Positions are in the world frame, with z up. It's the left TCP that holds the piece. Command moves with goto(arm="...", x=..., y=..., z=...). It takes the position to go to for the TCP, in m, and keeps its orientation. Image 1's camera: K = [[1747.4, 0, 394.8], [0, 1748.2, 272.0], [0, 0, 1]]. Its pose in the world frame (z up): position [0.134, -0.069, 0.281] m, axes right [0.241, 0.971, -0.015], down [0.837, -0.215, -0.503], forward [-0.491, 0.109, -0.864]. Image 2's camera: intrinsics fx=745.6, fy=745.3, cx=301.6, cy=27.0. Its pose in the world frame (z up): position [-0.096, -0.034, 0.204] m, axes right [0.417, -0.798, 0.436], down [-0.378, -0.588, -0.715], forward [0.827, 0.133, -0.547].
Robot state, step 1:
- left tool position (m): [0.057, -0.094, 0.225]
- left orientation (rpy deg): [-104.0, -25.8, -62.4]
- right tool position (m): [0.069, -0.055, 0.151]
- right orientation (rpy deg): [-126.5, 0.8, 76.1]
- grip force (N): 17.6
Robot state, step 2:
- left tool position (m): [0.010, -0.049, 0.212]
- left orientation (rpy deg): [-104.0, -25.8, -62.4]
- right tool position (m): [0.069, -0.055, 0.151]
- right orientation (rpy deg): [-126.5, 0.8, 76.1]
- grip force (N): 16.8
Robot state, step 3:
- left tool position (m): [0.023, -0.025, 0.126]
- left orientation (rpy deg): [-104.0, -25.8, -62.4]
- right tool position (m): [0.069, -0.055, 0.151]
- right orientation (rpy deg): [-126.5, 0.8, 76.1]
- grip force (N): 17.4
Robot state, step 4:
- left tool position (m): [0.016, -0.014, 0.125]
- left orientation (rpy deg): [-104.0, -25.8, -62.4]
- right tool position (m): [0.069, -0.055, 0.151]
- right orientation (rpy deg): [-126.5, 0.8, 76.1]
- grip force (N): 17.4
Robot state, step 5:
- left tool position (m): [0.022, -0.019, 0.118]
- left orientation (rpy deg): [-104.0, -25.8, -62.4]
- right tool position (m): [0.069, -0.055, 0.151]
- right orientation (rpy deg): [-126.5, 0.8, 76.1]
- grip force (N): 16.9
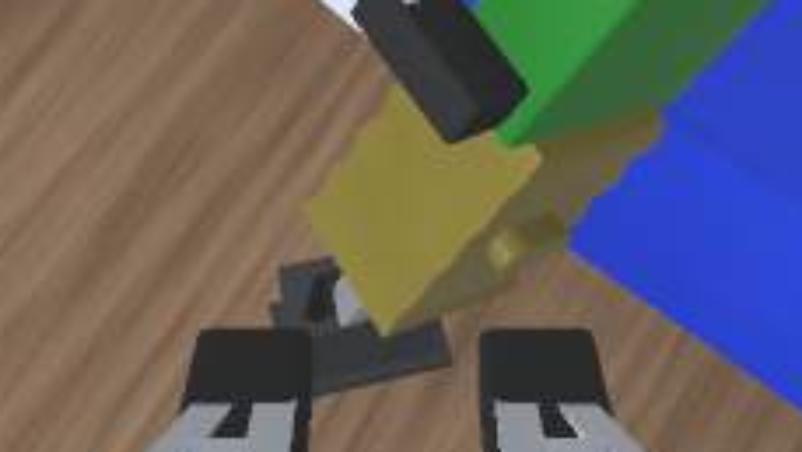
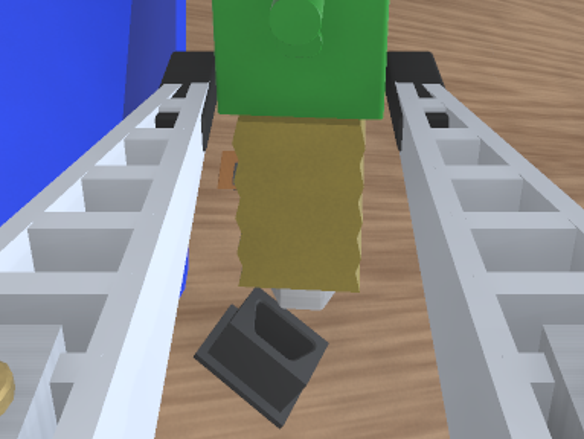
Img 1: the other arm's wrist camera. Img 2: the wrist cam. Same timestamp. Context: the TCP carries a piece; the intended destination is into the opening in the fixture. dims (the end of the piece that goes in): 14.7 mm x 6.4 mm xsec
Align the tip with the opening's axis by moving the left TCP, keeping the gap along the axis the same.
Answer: goto(arm="left", x=0.017, y=-0.020, z=0.118)

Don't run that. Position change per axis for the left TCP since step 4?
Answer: [0.006, -0.005, -0.007]

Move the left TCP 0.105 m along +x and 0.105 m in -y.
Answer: goto(arm="left", x=0.127, y=-0.124, z=0.118)
